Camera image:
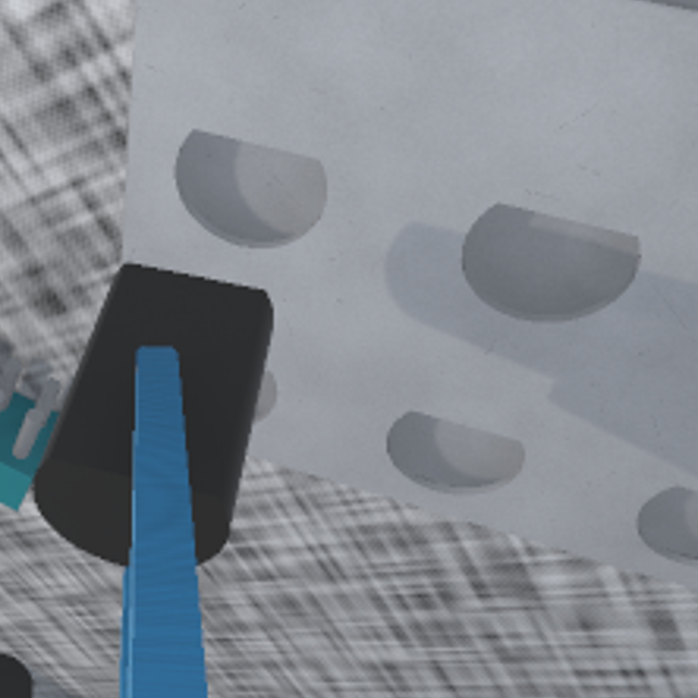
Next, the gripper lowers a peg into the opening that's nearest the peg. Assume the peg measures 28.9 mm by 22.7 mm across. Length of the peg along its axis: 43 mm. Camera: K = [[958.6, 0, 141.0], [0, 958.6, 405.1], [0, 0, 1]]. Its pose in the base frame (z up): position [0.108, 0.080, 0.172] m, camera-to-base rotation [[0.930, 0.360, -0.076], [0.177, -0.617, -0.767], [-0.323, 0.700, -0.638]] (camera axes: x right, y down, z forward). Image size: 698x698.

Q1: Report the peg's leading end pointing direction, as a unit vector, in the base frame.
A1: [-0.09, -0.02, -1.00]
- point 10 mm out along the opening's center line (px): [236, 213]
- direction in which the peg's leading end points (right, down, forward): [0.23, -0.72, 0.65]
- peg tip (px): [190, 312]
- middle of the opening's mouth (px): [249, 184]
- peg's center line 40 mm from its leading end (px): [135, 493]

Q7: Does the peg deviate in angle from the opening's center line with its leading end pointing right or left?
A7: left

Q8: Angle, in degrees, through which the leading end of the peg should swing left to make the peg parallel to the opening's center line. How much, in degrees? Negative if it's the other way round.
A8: -5

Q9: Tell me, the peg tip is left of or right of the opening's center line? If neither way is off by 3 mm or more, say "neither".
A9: neither
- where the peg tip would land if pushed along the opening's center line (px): [248, 184]

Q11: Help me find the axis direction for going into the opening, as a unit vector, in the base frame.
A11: [0.00, 0.00, -1.00]
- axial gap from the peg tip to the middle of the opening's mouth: 3.98 cm
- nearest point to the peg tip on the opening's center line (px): [191, 312]
